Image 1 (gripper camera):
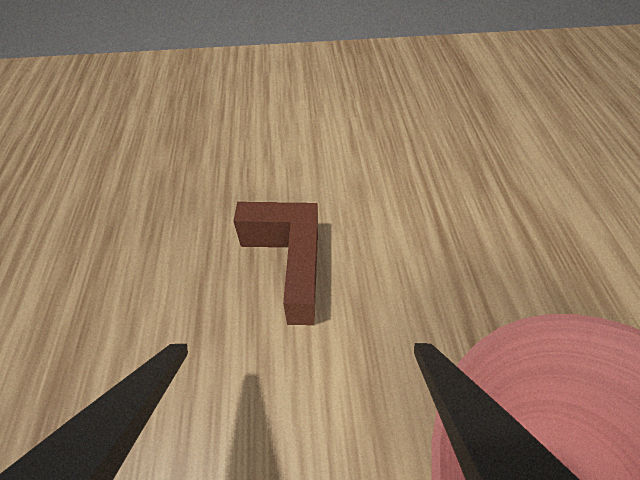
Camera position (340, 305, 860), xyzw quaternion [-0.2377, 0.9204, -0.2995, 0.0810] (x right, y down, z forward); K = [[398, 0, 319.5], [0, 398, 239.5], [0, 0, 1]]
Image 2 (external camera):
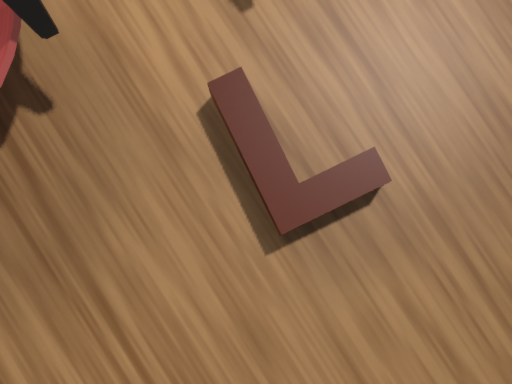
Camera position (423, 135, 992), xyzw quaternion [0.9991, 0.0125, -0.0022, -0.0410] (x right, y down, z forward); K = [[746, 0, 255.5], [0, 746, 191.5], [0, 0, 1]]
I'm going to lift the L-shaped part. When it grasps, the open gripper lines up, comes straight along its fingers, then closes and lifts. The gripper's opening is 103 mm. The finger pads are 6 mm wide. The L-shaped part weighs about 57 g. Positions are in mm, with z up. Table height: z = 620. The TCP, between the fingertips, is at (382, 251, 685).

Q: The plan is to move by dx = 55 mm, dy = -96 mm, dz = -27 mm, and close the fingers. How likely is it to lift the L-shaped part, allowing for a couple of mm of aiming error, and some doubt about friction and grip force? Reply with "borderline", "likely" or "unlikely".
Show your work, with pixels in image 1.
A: Open fingertips: (228, 204) and (381, 203)
Their height above the table: 39 mm
Way in: clear.
Between the pads: nothing. They close 8 mm to the side of it.
Answer: unlikely

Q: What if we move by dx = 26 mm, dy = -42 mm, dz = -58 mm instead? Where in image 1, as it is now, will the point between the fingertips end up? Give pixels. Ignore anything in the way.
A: (303, 307)

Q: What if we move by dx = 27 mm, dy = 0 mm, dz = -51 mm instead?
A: (263, 358)

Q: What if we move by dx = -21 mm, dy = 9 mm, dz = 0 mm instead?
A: (332, 390)

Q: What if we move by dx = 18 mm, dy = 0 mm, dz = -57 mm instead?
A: (278, 369)

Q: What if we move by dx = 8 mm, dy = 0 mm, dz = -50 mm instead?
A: (293, 374)

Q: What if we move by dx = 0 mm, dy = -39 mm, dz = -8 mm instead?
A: (339, 291)

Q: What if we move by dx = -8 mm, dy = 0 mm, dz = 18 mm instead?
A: (315, 341)

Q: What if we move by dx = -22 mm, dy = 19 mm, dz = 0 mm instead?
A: (321, 411)
